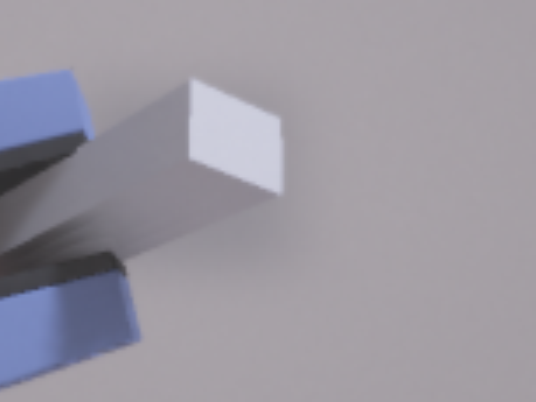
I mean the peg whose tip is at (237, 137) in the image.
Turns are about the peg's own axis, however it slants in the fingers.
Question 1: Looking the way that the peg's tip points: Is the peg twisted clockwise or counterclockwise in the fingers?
counterclockwise
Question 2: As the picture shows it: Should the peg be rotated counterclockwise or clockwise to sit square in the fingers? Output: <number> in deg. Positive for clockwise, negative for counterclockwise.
-22
